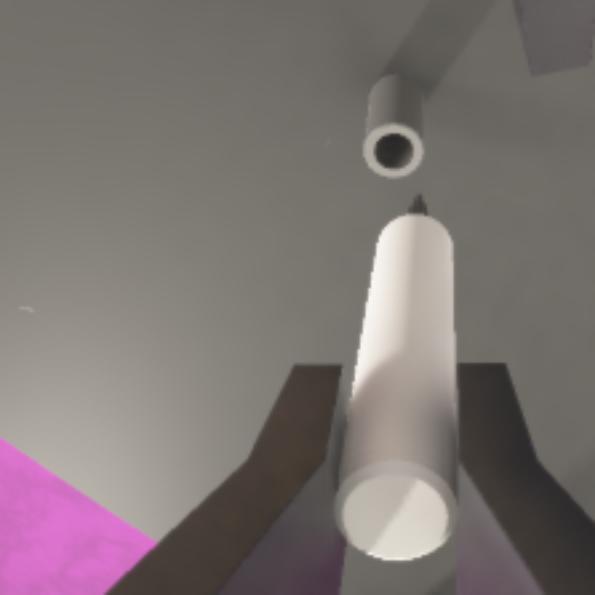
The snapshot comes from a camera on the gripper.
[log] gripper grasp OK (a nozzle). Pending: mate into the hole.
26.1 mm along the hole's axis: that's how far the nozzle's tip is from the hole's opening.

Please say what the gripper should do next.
Tilt the nozzle's tail end 9.1° away from the viewer, pivoting on its leading end. Shift the nozzle 5.4 mm to the left and 2.1 mm away from the viewer. Then guide it straight in.
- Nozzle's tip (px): (419, 197)
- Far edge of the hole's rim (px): (393, 169)
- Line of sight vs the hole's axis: 24.7°
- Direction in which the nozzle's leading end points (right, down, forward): [0.00, -0.49, 0.87]
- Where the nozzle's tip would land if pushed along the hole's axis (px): (418, 143)
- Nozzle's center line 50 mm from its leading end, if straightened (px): (419, 348)
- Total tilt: 9.3°
